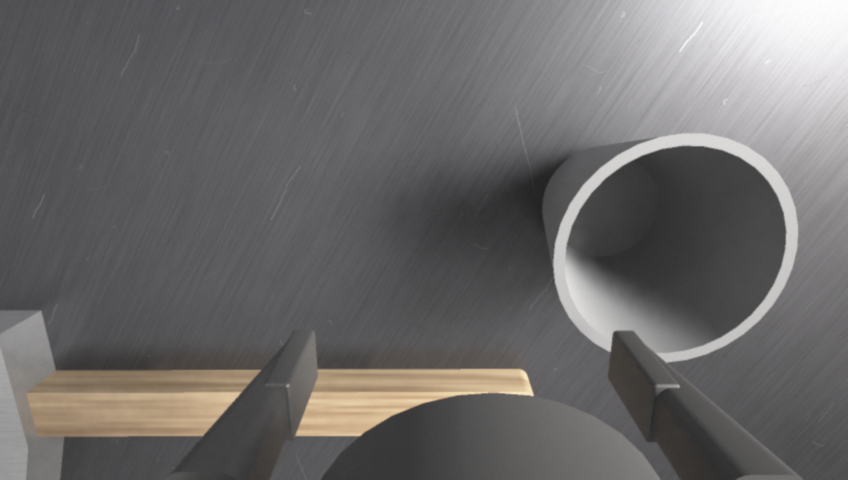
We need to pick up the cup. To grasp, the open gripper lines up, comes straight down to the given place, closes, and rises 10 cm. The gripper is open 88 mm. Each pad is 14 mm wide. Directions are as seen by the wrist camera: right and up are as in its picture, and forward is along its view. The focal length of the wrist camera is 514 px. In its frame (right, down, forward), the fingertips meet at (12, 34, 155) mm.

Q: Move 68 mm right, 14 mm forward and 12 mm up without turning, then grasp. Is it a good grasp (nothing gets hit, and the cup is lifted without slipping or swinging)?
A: Yes

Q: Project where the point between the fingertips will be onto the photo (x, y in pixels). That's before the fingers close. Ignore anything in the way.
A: (666, 308)

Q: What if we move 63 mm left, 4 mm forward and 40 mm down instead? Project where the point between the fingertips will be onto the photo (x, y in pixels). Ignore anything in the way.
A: (256, 479)

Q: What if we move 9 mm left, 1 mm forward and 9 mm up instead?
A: (432, 325)

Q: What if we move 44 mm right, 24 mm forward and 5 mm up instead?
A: (584, 323)

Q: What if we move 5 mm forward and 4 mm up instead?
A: (461, 338)
